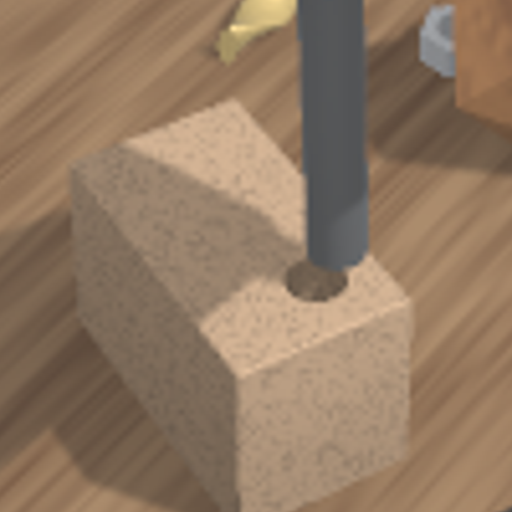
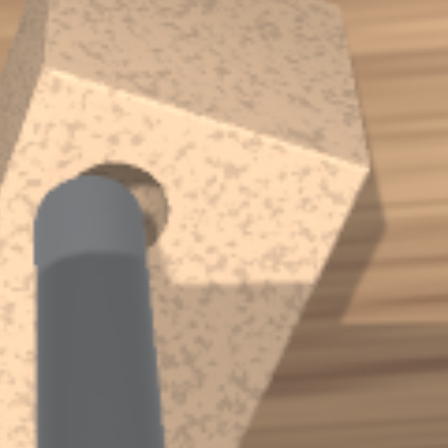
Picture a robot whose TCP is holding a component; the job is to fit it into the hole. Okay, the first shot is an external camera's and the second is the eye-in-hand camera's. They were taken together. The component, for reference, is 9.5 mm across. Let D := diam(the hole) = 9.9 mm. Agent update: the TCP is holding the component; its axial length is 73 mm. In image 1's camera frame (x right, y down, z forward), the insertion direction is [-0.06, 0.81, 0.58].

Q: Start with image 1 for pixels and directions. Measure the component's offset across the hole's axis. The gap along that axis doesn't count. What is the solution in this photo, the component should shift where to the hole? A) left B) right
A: A
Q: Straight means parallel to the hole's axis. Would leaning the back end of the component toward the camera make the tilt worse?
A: Yes
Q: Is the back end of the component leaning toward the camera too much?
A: Yes
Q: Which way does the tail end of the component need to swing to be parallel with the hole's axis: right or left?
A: Right
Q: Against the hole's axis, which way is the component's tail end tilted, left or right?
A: Left
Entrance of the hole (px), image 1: (316, 279)
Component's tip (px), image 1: (337, 247)
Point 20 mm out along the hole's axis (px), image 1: (316, 183)
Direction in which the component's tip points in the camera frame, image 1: [-0.03, 0.79, 0.61]
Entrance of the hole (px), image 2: (114, 211)
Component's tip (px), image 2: (89, 224)
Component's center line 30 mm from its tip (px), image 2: (99, 422)
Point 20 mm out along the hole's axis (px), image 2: (112, 330)
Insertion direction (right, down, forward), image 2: [0.04, -0.60, 0.80]
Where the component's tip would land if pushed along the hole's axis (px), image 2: (90, 187)
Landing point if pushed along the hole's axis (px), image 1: (337, 279)
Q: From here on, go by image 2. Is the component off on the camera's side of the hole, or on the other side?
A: the camera's side
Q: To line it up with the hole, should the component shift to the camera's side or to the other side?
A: the other side
